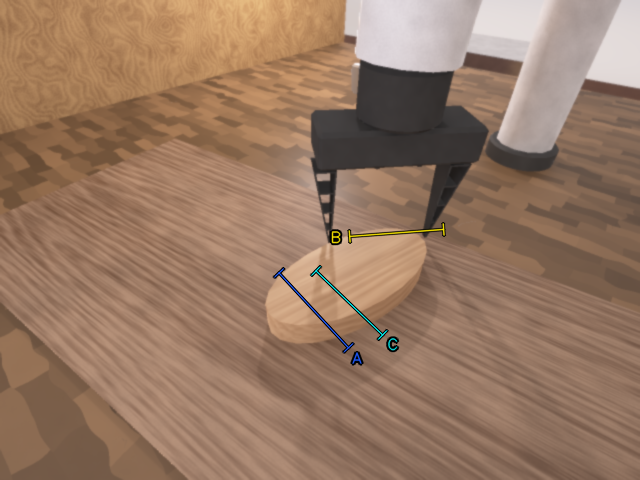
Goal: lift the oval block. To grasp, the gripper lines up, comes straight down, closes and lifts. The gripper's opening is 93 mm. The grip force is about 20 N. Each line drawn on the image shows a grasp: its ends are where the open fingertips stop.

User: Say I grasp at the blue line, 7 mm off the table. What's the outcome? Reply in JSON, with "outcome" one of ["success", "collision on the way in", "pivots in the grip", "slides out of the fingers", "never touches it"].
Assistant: {"outcome": "success"}
